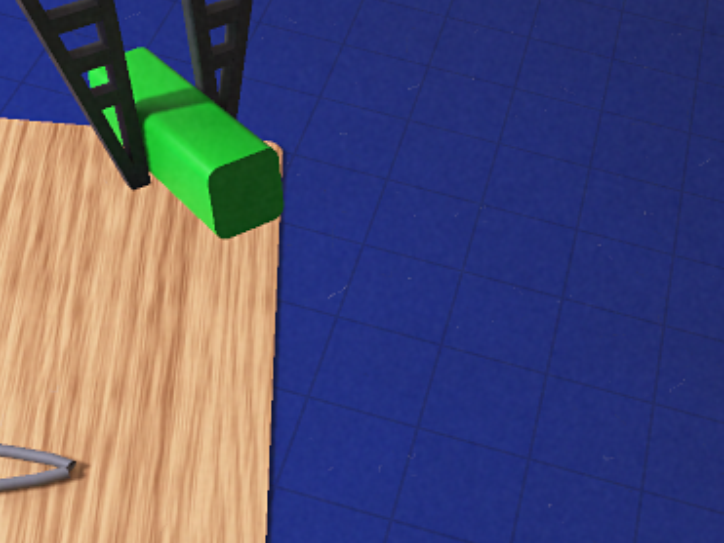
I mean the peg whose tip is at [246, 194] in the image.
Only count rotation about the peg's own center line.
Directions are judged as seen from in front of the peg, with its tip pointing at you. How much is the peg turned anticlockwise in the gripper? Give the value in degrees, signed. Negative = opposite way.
0

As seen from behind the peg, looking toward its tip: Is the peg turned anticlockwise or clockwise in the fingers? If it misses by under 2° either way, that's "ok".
ok
